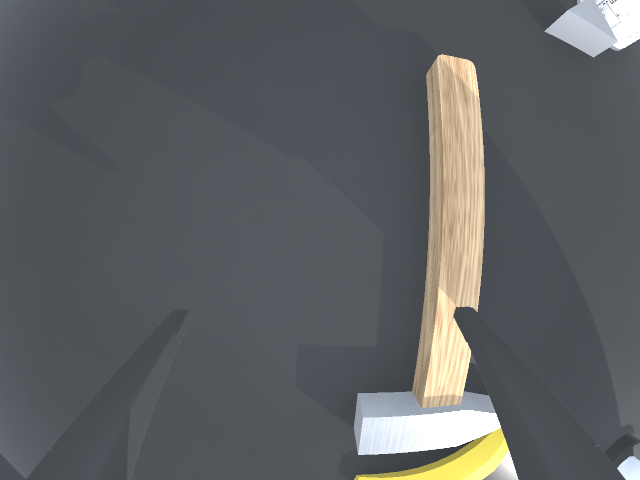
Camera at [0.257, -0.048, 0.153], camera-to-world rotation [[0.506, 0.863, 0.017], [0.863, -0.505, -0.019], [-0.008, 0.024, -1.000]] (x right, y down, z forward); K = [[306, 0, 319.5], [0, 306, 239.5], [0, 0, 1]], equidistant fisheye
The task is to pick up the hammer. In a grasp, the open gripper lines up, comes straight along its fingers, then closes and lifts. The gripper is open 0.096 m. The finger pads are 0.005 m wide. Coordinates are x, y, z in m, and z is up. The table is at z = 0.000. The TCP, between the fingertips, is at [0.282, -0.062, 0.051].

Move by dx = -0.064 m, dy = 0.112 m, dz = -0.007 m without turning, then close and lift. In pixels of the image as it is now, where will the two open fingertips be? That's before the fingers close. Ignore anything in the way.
[361, 36] and [546, 69]

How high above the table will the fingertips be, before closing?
0.044 m

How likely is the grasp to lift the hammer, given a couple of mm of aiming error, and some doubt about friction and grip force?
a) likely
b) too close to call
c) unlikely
c

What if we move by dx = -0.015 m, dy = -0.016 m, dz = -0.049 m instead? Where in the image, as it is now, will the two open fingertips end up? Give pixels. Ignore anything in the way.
[191, 279] and [374, 279]
